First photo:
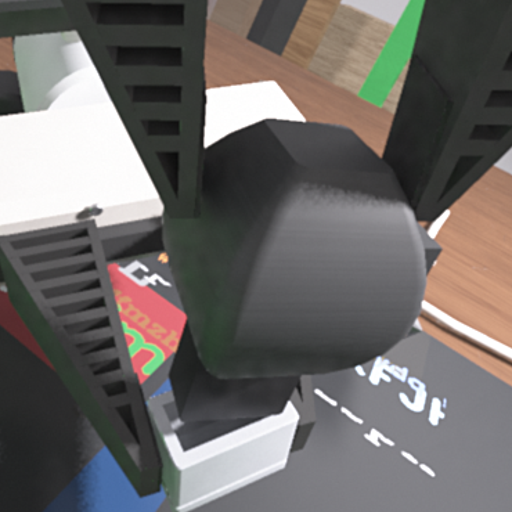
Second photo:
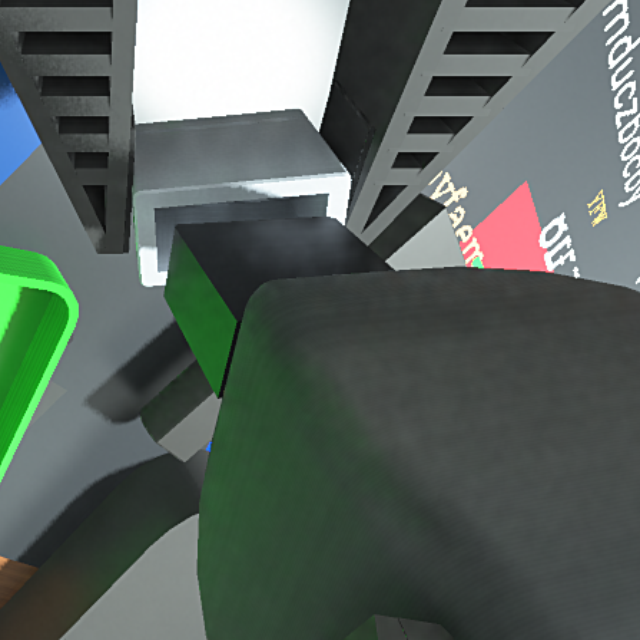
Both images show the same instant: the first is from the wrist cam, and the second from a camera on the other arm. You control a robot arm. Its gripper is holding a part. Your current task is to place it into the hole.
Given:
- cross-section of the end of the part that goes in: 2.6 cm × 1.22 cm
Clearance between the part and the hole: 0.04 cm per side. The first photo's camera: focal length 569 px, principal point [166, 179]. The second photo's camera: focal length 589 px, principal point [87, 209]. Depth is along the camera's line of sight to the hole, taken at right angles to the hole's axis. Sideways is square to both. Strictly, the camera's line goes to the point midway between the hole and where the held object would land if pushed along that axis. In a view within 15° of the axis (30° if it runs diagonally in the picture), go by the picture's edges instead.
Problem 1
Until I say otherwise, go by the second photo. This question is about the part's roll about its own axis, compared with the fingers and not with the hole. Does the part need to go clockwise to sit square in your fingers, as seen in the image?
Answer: Yes
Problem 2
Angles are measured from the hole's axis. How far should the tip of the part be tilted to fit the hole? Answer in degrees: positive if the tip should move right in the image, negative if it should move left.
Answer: +13°
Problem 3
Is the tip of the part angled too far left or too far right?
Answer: Too far left
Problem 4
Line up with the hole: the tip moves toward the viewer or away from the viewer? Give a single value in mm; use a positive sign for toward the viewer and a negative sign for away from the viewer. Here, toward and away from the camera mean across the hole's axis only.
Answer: 0
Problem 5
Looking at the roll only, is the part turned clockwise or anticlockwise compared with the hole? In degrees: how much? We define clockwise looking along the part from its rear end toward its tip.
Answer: clockwise, 11°
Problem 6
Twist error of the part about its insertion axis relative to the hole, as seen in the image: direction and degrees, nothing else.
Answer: clockwise 11°
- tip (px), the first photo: [223, 397]
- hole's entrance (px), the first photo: [222, 408]
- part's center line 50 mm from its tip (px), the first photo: [289, 234]
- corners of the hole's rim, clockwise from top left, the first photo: [162, 405], [256, 369], [282, 411], [183, 452]
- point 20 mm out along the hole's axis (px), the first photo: [228, 359]
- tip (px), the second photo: [246, 252]
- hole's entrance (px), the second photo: [239, 234]
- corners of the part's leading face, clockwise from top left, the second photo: [175, 224], [327, 216], [308, 277], [164, 289]
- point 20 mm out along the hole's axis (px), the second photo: [271, 322]
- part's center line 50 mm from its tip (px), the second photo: [516, 590]
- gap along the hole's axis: 5 mm
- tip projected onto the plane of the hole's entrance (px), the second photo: [239, 234]
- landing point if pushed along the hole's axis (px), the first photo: [222, 408]
